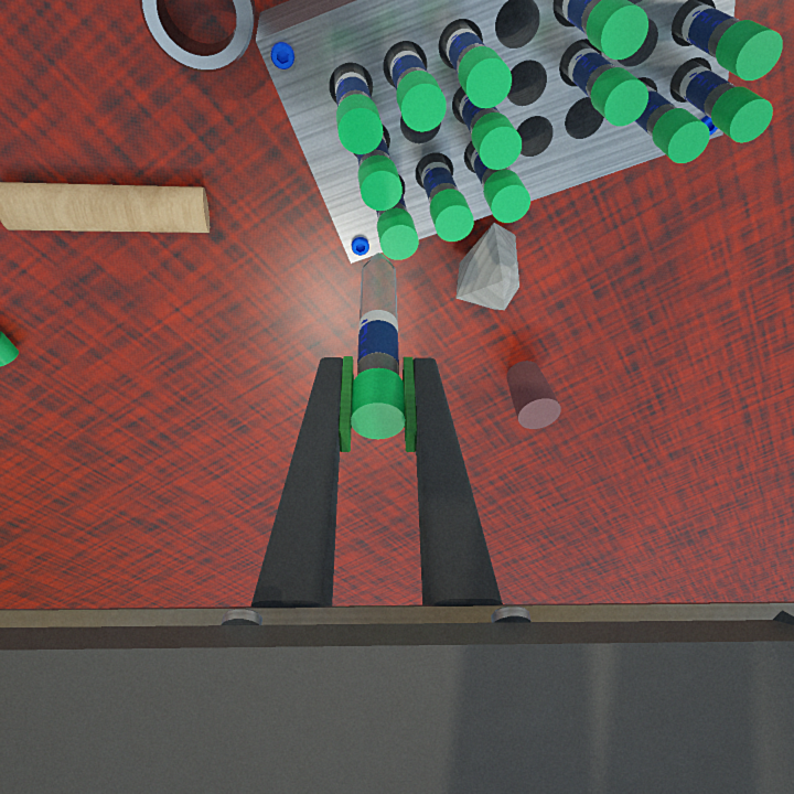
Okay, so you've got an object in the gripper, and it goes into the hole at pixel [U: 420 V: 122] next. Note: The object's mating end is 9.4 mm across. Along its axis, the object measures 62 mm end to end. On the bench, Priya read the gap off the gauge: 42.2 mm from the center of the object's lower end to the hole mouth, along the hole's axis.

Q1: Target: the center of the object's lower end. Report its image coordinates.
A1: (378, 256)
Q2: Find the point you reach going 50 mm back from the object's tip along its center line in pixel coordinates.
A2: (378, 381)
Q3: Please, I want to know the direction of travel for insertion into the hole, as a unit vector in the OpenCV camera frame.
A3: [-0.13, -0.70, 0.70]
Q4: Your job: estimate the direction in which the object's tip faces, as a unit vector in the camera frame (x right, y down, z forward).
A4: [-0.02, -0.72, 0.69]
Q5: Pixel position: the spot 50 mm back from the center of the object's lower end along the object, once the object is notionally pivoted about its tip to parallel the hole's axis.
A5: (401, 376)
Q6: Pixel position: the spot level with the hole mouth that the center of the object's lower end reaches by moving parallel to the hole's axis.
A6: (365, 188)
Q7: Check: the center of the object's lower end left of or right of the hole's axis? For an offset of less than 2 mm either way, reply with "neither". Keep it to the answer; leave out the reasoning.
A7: Left
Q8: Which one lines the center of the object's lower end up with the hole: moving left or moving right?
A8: Right
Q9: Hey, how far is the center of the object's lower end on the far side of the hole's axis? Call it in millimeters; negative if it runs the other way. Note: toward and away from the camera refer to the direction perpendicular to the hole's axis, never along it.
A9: +14.7
